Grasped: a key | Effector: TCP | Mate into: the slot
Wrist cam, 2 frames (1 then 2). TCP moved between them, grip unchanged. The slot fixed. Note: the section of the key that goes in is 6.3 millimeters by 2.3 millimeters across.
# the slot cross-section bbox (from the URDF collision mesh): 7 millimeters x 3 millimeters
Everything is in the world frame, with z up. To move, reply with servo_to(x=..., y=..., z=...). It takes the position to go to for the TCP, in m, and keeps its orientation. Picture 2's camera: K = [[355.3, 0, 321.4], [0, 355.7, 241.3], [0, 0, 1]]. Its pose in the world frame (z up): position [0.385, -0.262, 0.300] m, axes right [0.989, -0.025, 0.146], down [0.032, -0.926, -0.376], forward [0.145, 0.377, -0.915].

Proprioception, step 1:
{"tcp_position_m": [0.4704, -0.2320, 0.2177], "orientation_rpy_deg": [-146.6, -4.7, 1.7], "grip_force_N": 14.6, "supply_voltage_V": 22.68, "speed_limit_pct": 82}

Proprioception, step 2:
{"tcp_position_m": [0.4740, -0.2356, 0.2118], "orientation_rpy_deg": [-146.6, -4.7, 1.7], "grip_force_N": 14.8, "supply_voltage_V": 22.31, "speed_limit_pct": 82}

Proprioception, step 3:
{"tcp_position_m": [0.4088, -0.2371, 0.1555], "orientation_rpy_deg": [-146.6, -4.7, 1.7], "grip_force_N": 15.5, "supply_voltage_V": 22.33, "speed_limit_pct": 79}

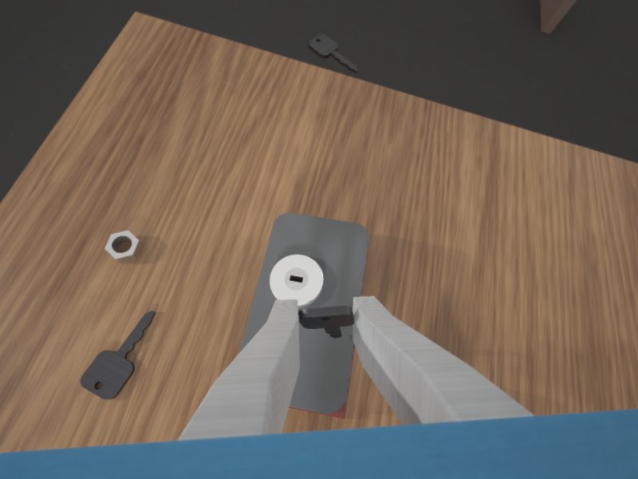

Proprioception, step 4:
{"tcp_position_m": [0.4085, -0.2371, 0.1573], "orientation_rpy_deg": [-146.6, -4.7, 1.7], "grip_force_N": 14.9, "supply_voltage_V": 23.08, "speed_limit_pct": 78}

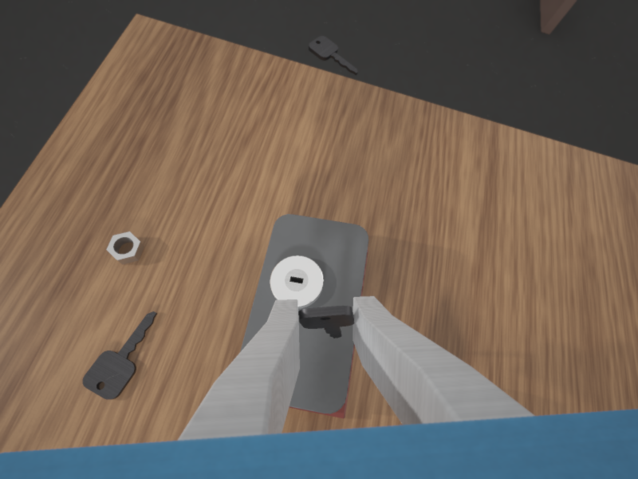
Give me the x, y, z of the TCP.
[0.4085, -0.2371, 0.1573]

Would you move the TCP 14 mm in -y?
servo_to(x=0.4085, y=-0.2511, z=0.1573)
